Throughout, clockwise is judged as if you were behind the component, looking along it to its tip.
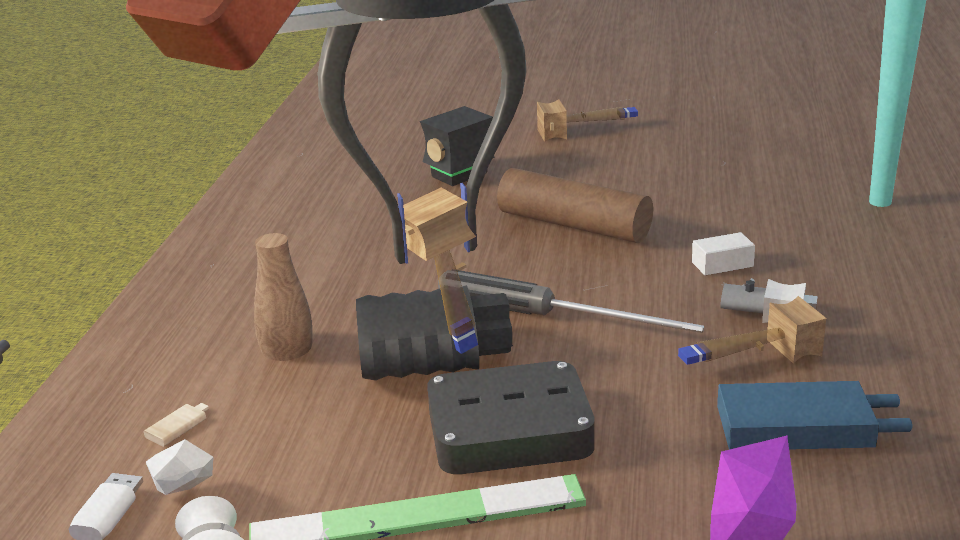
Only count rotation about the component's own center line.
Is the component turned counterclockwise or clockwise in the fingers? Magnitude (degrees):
counterclockwise, 14°
